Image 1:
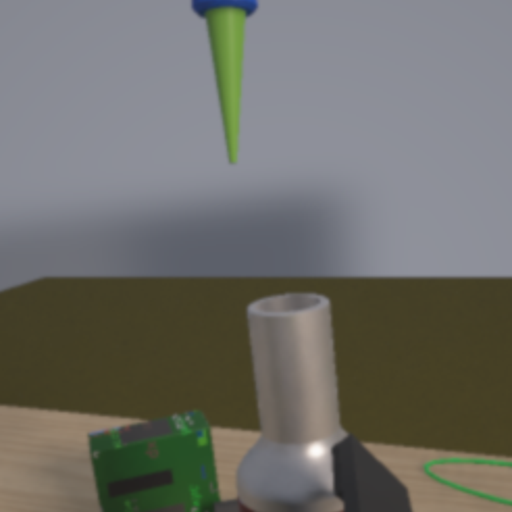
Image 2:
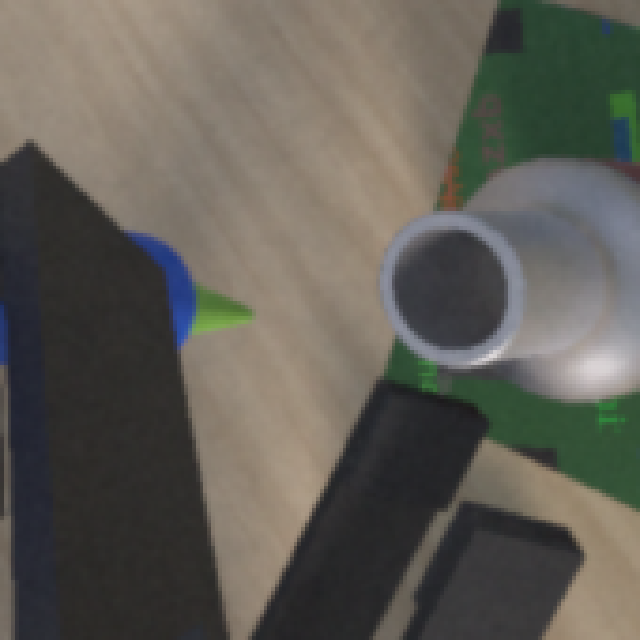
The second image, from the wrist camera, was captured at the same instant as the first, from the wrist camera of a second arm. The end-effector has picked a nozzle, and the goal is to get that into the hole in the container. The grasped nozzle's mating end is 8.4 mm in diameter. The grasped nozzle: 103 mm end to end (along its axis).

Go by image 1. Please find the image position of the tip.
(233, 162)
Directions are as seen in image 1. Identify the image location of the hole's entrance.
(287, 303)
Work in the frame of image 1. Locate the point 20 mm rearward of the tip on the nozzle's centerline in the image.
(228, 64)
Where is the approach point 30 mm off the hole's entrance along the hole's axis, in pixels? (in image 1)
(274, 172)
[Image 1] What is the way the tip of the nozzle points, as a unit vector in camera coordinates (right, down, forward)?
[0.04, 0.99, 0.14]
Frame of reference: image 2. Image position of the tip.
(247, 314)
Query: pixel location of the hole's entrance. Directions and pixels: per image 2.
(449, 288)
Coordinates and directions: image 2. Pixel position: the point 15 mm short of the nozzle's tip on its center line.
(196, 308)
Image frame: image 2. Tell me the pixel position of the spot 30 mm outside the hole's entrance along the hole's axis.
(347, 297)
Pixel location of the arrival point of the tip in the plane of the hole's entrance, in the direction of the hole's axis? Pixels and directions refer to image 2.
(369, 302)
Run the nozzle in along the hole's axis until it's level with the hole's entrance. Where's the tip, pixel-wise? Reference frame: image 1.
(250, 314)
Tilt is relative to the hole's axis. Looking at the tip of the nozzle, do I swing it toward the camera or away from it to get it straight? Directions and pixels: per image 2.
Toward
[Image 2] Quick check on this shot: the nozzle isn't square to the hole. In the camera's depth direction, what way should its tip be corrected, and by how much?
Toward the camera, 7°
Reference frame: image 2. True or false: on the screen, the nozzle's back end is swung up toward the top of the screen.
True
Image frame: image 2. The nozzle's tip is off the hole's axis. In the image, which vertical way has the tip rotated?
Down
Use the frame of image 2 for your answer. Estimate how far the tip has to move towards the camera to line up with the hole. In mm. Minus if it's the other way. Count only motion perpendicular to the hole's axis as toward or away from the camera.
+11.0
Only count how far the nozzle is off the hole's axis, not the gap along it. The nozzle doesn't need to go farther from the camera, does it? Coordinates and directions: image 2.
No, it doesn't.
